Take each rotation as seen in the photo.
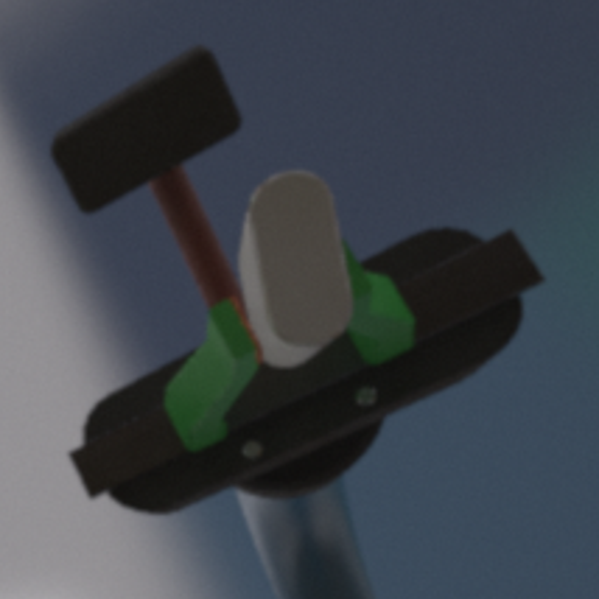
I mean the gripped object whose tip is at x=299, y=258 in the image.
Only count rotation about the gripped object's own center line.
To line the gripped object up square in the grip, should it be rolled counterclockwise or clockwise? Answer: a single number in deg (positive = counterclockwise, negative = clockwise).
16
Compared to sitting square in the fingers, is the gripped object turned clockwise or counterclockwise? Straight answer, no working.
clockwise
